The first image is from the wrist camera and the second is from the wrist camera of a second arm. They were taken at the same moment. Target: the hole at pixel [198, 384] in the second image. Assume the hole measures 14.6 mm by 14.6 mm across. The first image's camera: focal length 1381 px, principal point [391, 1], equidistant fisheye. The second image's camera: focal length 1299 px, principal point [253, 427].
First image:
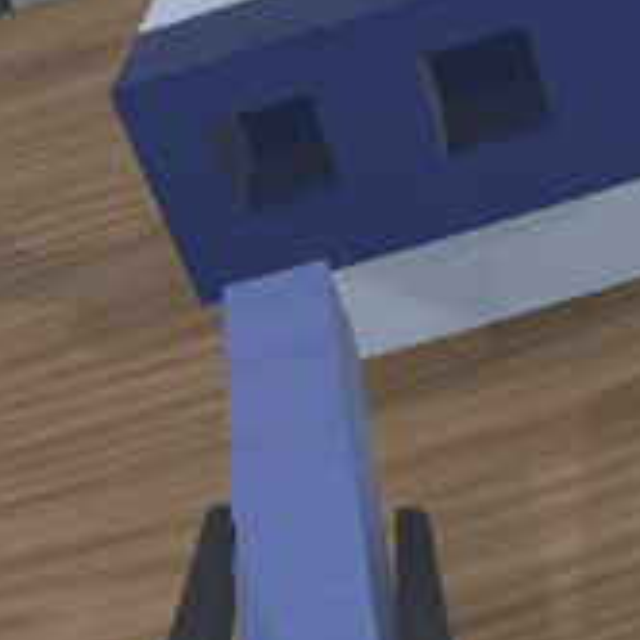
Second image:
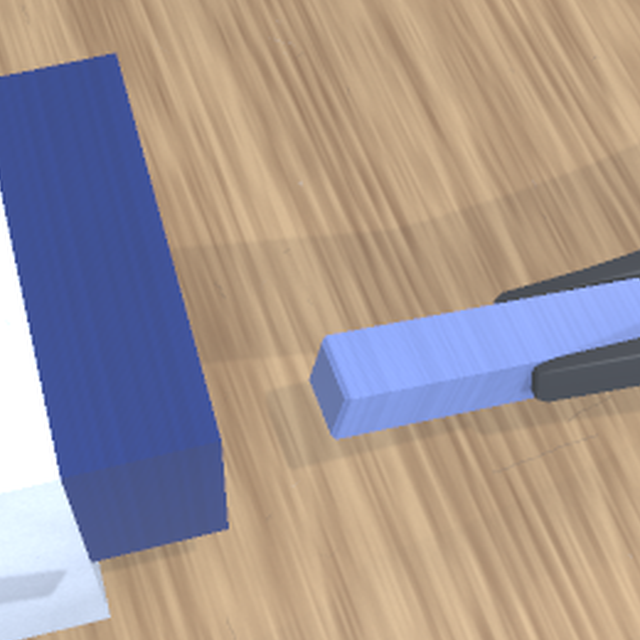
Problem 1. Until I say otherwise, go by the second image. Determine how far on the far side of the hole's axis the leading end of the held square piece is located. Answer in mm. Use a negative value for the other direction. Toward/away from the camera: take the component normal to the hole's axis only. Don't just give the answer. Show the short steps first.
The second image: tip at [326, 389], hole at [198, 384]
The first image: tip at [290, 308], hole at [274, 157]
Let g be the gap along the axis, d the offset away from the second image's camera, and s the offset downward in the second image
s ≈ 5.4 mm
In the second image it looks 20.6 mm out along the axis: 1.0 g - 0.06 d = 20.6
In the first image it looks 4.8 mm across the axis (right is positive): 0.83 d - 0.56 s = 4.8
Solving: g = 21.2 mm, d = 9.4 mm
Answer: 9.4
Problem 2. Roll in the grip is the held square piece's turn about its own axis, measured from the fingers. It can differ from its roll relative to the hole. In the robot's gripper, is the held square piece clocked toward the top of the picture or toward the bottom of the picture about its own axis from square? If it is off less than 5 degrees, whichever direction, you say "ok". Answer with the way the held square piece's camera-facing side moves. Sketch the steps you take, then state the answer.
Across its tip, its midline runs from [315, 361] to [337, 417]
Square in the fingers, that would run from [313, 367] to [339, 411]
So it's rolled about 16° toward the bottom of the picture
Answer: Down
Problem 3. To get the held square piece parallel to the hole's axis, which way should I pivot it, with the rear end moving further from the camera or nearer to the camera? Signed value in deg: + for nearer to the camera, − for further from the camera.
11
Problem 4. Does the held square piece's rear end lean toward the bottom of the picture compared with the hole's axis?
Yes
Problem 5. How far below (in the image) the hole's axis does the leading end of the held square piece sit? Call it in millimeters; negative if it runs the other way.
5.4
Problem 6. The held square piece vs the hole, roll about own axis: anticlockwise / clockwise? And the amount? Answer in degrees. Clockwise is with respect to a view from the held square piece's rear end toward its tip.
Clockwise, 2 degrees
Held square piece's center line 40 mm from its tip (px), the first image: [314, 559]
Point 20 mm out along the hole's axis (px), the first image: [263, 226]
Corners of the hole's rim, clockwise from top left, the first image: [204, 124], [308, 93], [344, 188], [242, 218]
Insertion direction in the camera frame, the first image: [-0.01, -0.31, 0.95]
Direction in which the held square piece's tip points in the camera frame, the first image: [-0.12, -0.45, 0.88]
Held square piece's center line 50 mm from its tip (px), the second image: [585, 337]
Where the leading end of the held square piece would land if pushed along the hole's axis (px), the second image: [202, 418]
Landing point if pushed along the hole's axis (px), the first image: [299, 228]
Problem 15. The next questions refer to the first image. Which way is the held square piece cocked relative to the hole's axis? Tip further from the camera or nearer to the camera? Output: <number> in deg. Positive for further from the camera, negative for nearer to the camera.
-8
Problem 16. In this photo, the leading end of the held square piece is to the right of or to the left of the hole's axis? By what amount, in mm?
Right, 4.5 mm
